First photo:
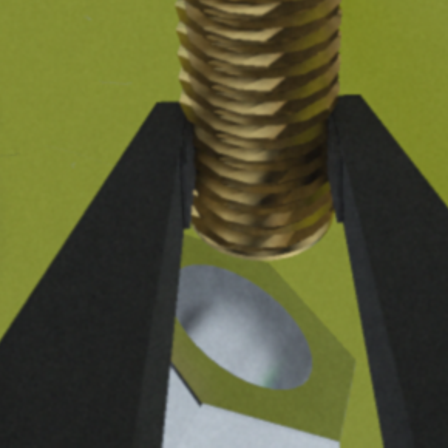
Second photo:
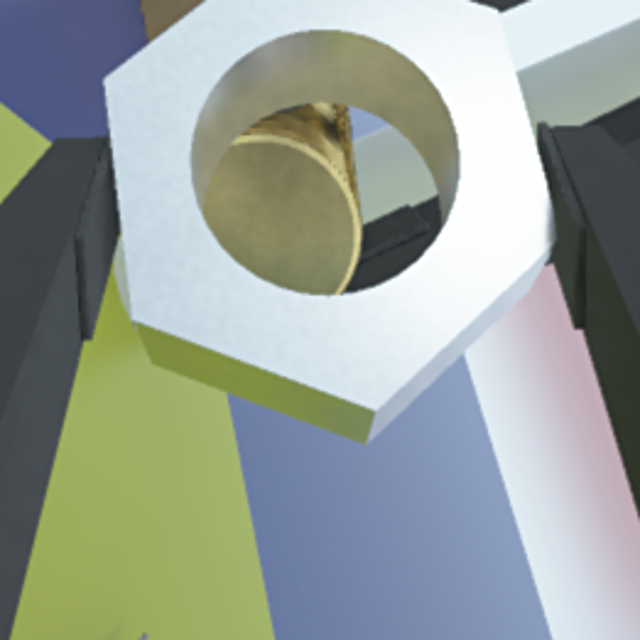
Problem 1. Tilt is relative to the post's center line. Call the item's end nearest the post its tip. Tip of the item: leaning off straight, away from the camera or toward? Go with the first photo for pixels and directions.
Away
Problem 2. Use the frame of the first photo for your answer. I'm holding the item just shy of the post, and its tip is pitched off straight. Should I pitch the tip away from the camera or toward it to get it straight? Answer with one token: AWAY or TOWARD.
TOWARD
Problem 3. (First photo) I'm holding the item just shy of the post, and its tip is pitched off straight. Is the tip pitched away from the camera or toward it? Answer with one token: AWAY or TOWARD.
AWAY
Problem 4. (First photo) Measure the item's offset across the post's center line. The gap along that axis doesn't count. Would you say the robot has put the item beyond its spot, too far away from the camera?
No
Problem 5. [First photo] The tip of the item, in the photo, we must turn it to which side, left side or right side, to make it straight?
left
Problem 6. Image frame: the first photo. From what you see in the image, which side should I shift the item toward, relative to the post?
The right
